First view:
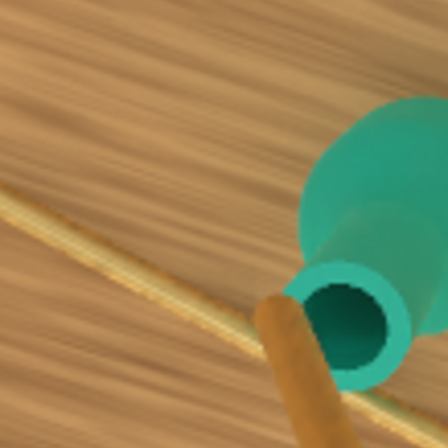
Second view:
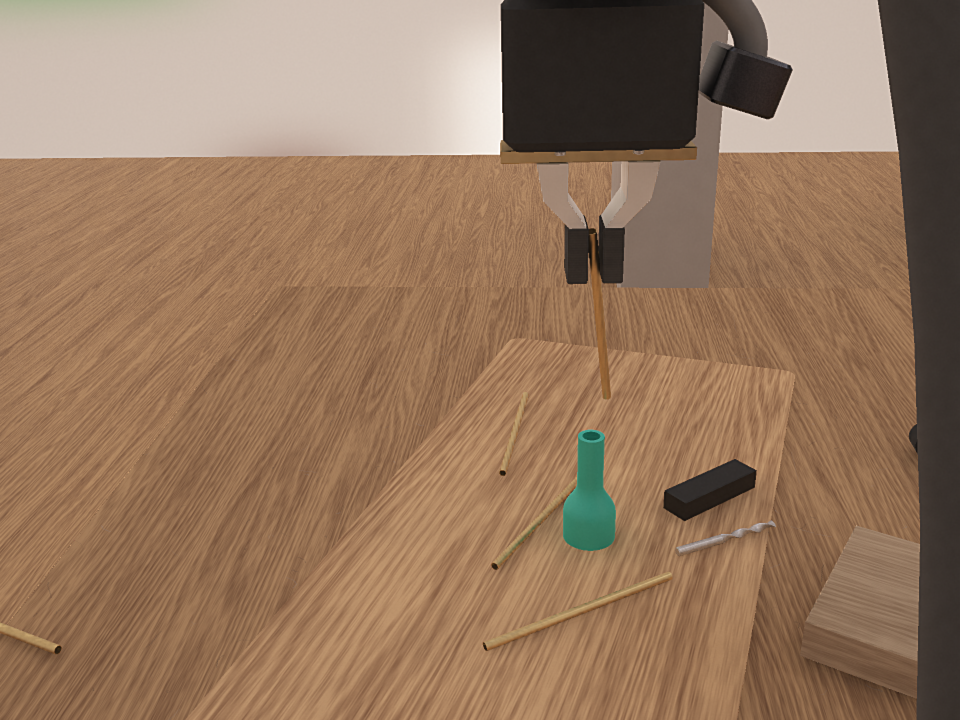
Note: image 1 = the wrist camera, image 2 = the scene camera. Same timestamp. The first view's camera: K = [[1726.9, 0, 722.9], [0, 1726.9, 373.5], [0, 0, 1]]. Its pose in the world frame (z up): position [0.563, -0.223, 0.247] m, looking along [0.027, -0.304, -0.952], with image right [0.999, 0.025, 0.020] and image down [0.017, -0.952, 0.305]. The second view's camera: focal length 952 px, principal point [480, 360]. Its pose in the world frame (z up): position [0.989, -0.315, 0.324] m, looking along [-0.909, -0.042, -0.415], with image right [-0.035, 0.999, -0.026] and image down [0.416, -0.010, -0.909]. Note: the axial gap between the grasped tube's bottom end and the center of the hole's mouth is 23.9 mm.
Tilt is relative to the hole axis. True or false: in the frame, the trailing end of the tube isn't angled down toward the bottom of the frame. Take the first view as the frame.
False
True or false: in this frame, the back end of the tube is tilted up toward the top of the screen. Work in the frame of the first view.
False
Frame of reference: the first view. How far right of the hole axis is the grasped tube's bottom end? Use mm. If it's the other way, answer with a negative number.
-0.9
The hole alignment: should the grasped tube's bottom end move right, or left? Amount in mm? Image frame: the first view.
Right, 0.9 mm
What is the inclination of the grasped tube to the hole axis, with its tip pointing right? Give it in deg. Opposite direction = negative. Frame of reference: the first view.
-20
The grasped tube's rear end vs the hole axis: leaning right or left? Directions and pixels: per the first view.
Right
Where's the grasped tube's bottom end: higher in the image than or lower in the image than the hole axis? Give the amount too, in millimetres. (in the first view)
Higher, 7.9 mm
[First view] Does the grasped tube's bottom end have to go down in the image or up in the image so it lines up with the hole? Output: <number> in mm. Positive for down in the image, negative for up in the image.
+7.9
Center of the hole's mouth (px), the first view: [342, 327]
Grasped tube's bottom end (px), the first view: [279, 317]
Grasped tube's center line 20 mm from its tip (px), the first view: [314, 405]
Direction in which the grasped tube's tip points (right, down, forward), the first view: [-0.37, -0.40, 0.84]
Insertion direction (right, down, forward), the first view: [-0.02, -0.30, 0.95]
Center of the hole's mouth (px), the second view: [591, 436]
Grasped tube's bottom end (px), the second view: [606, 396]
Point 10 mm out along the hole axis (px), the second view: [591, 420]
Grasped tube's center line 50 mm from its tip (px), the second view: [600, 330]
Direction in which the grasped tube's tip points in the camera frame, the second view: [0.15, 0.70, 0.70]
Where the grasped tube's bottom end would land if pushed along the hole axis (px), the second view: [605, 434]
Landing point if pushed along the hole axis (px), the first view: [328, 256]
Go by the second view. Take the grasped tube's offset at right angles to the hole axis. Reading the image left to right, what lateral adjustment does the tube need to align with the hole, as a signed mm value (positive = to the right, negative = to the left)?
-7.8 mm
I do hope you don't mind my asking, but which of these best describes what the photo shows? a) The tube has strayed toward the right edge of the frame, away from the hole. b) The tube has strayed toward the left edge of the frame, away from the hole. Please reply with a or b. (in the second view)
a
